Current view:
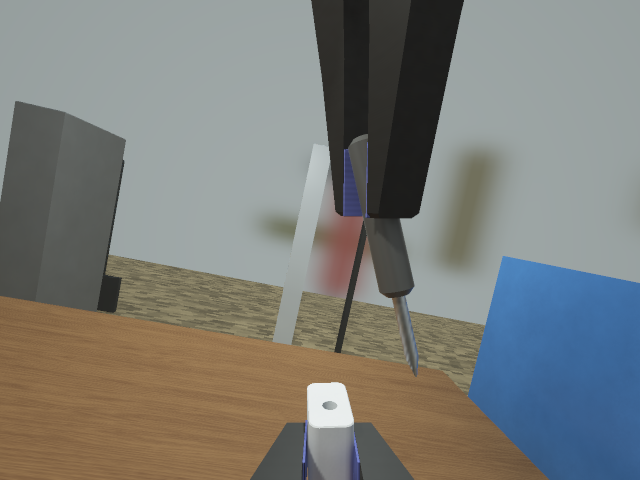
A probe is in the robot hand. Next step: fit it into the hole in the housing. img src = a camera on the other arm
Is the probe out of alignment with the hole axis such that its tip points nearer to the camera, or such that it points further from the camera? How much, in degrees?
Nearer, 5°
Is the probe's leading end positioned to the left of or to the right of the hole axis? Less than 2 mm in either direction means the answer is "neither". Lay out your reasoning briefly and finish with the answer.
Tip at (416, 376), hole at (329, 405)
Gap along the axis ≈ 11.8 mm
Pushed straight in, it lands at (414, 411)
Its miss has a component of 85.3 px to the right
Scale that way ≈ 3.15 px/mm
Offset = 85.3 / 3.15 = 27.1 mm
Answer: Right
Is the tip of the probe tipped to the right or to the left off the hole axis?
Right
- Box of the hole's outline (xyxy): [322, 401, 337, 410]
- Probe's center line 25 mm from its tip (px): (398, 298)
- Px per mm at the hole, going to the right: 3.0
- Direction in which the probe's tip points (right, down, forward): [0.21, 0.98, -0.02]
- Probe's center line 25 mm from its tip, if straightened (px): (419, 299)
